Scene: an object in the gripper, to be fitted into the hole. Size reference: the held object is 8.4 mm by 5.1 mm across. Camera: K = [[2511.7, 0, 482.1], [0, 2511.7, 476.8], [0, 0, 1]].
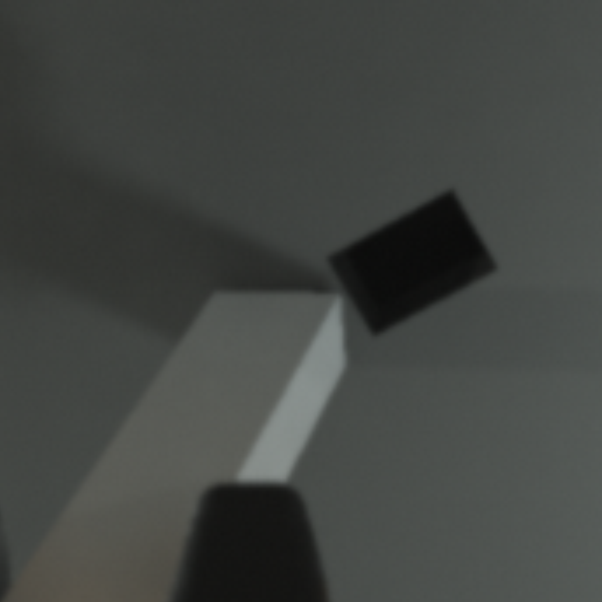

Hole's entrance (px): [412, 263]
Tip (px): [280, 328]
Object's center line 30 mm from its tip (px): [162, 524]
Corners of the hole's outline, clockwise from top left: [325, 257], [452, 188], [499, 269], [373, 337]
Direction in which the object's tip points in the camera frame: [0.14, -0.42, 0.90]
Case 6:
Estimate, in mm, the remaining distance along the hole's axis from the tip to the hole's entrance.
Can't tell exactly when looking along the axis: probably 0 to 15 mm. A side view would help.
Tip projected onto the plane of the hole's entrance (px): [281, 324]
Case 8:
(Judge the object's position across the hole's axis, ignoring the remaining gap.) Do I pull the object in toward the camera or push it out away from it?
Pull it in toward the camera, 5.9 mm.
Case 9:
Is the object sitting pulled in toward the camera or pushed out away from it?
Pushed out away from the camera, 5.9 mm.
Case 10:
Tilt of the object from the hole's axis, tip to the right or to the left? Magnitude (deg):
Right, 7 deg
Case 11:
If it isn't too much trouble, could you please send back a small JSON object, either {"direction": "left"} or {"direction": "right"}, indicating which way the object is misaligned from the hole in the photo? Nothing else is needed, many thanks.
{"direction": "left"}
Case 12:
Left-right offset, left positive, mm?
7.7 mm
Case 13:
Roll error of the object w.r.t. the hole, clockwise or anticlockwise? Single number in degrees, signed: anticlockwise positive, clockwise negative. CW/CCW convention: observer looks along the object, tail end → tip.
-27
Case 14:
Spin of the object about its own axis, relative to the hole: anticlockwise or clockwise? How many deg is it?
Clockwise, 27 deg
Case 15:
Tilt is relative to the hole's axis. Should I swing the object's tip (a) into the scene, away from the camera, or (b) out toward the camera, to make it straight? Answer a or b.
a
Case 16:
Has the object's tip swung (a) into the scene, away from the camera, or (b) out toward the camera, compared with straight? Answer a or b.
b
